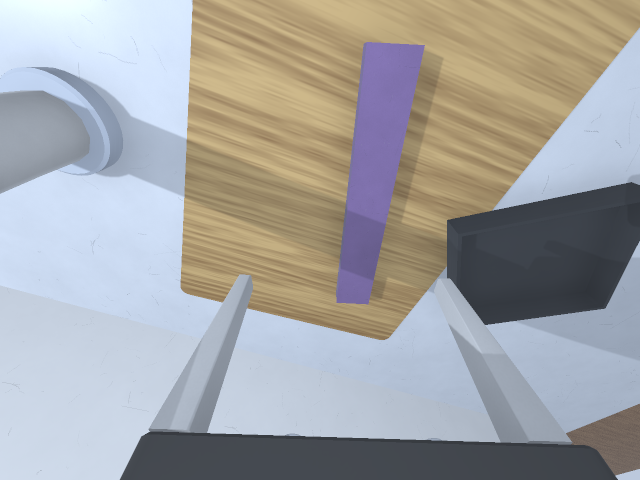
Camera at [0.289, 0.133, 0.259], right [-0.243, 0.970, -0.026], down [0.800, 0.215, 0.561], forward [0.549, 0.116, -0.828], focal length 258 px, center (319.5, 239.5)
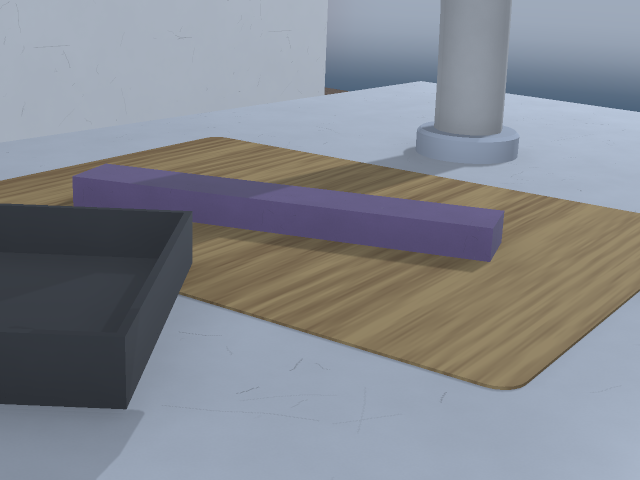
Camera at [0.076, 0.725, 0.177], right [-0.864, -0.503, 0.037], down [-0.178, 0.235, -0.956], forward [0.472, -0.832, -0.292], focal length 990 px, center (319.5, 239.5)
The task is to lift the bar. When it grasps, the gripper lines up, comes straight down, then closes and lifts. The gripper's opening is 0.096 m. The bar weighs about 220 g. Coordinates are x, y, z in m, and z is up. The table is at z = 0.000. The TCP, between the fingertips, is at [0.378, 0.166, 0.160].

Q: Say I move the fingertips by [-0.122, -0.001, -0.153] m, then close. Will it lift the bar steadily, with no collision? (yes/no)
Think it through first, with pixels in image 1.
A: Open fingertips: [315, 26] and [443, 26]
Their height above the table: 0.007 m
Way in: clear.
Between the pads: nothing. They close 0.005 m to the side of it.
Answer: no

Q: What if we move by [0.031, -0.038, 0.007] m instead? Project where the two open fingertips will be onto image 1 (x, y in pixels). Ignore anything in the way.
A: [175, 315] and [349, 319]

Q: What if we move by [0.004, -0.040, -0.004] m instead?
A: [178, 266] and [359, 270]
